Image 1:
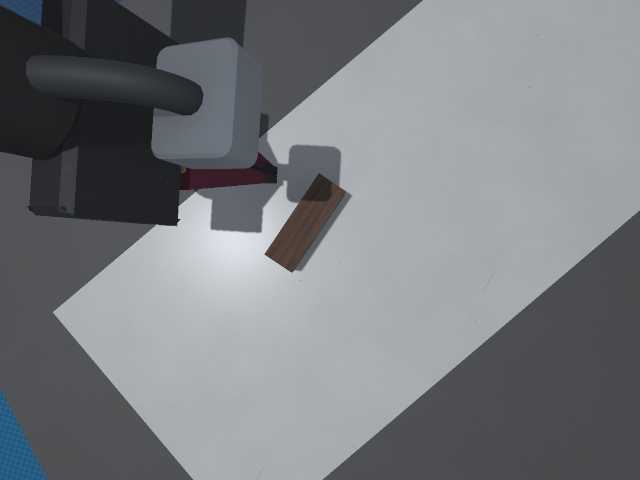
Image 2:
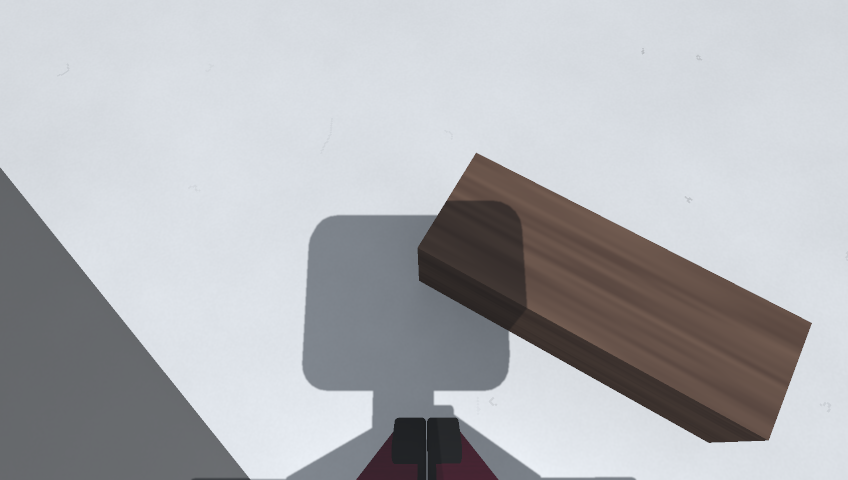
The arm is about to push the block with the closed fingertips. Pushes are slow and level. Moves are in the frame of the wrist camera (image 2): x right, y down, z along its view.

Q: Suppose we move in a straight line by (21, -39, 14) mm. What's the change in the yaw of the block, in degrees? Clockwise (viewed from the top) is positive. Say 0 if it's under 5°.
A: 23

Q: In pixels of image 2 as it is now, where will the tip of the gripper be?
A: (512, 266)

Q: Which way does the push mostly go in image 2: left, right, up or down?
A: up
